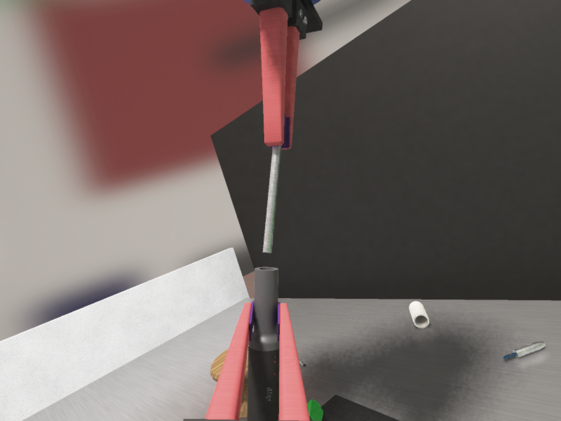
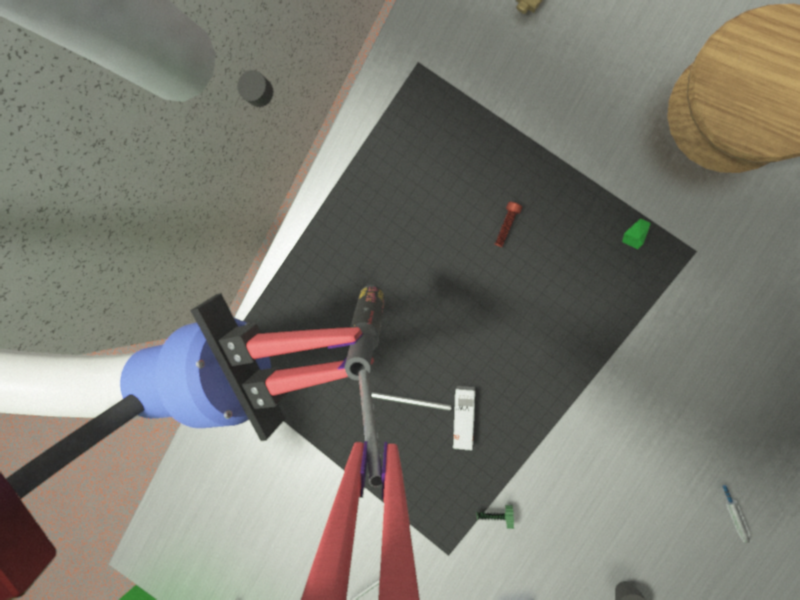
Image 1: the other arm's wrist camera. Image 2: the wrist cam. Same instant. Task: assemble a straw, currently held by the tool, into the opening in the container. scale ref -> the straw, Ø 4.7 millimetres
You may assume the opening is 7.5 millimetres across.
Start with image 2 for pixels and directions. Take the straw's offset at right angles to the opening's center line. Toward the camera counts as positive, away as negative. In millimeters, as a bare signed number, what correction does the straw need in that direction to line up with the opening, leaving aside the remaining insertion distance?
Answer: -2.0
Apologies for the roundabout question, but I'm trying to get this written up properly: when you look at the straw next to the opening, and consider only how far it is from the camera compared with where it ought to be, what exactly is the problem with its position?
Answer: It's too close to the camera
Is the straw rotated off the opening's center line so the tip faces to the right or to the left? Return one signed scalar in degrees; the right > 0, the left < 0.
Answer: -8
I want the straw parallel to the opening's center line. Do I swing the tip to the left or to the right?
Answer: right
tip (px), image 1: [267, 252]
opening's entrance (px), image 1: [266, 268]
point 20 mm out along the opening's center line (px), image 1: [267, 229]
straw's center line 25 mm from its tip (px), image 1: [271, 205]
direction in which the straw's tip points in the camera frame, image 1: [-0.09, 0.99, -0.14]
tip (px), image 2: [363, 374]
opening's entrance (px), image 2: [357, 368]
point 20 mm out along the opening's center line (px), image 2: [353, 389]
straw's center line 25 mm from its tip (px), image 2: [367, 403]
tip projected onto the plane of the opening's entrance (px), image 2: [365, 366]
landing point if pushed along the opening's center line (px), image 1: [267, 267]
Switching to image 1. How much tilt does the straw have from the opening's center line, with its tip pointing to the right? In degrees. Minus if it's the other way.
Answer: -4
